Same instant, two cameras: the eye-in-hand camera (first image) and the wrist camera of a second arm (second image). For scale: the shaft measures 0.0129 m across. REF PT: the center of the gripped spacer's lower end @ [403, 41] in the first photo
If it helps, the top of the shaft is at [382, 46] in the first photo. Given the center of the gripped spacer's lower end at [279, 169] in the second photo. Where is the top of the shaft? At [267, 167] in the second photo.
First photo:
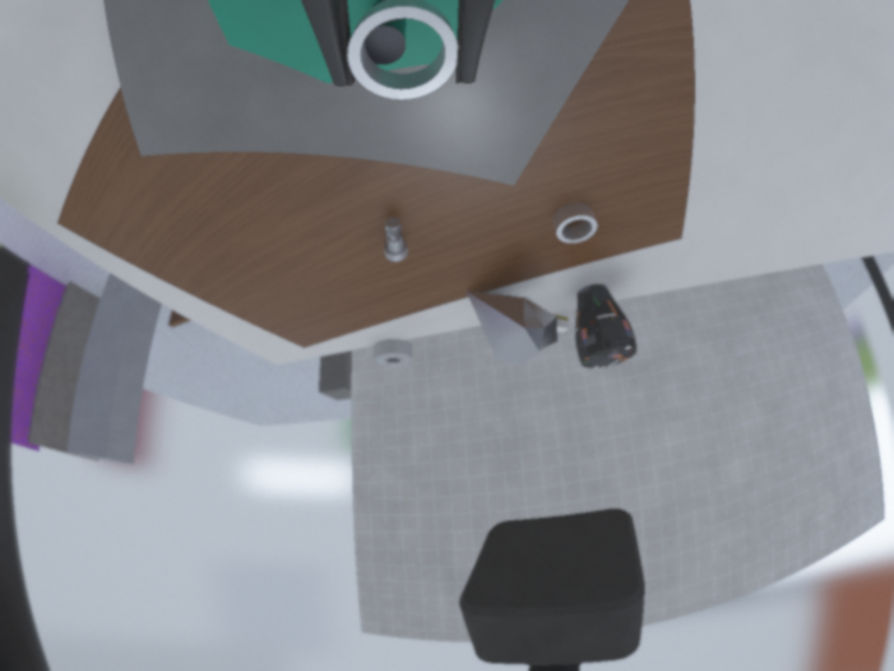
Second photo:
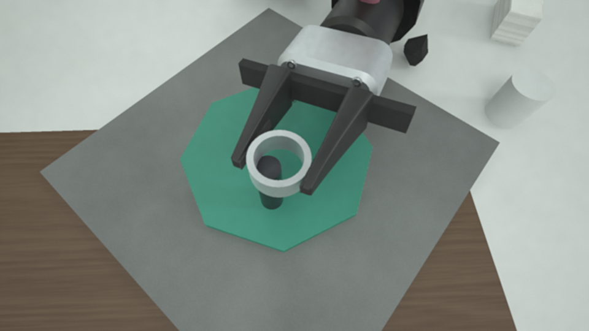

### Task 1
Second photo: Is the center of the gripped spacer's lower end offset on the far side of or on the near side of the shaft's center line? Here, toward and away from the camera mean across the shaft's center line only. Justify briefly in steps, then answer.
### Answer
The second photo: leading end at [279, 169], shaft at [267, 167]
The first photo: leading end at [403, 41], shaft at [382, 46]
Let g be the gap along the axis, d the offset away from the second photo's camera, and s the offset to the right in the second photo
s ≈ 5.6 mm
In the second photo it looks -1.6 mm out along the axis: 0.46 g + 0.89 d - 0.04 s = -1.6
In the first photo it looks -2.1 mm out along the axis: 0.35 g - 0.67 d - 0.66 s = -2.1
Solving: g = 0.8 mm, d = -2.0 mm
Final answer: Near side
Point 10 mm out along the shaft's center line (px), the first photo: [380, 58]
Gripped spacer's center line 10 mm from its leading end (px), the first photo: [403, 53]
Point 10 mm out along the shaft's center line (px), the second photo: [265, 157]
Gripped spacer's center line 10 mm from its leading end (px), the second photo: [279, 158]
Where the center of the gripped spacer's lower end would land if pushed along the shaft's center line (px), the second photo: [279, 170]
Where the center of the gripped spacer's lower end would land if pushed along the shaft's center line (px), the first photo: [403, 40]

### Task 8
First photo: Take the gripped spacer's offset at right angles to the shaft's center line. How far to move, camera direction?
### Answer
2.1 mm away from the camera.

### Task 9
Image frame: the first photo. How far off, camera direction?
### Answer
2.1 mm too close to the camera.
